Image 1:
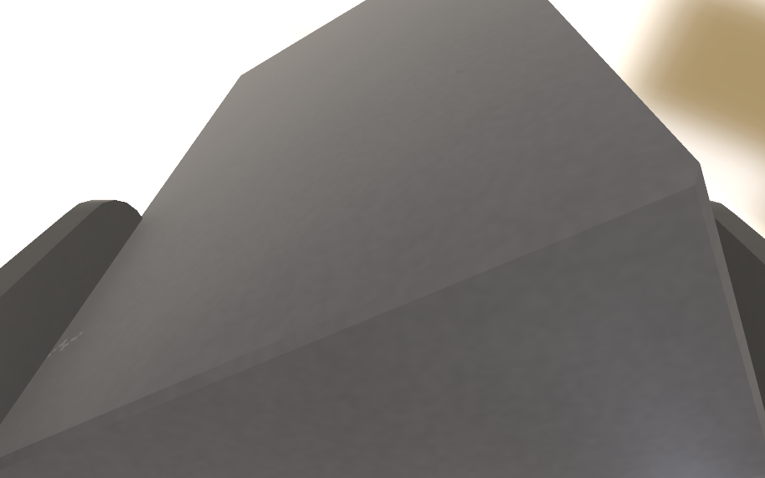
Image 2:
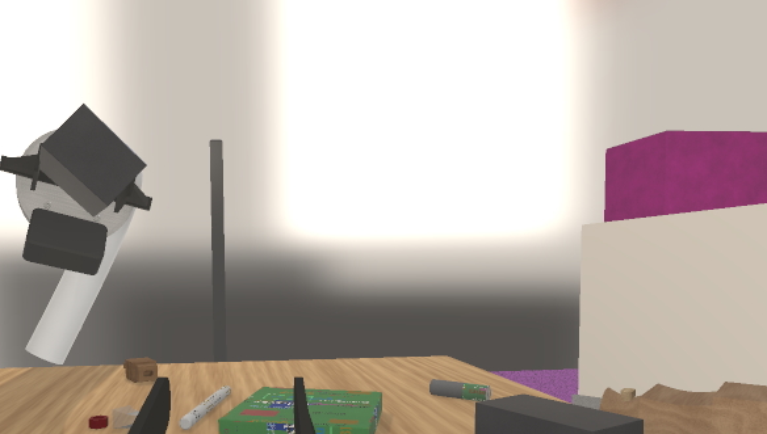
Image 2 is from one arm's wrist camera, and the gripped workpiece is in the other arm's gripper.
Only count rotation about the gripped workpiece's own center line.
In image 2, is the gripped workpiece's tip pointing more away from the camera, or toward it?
Toward
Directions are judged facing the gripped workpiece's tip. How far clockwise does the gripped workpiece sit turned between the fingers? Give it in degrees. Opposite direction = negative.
29
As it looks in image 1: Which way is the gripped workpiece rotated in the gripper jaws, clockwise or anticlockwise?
Anticlockwise
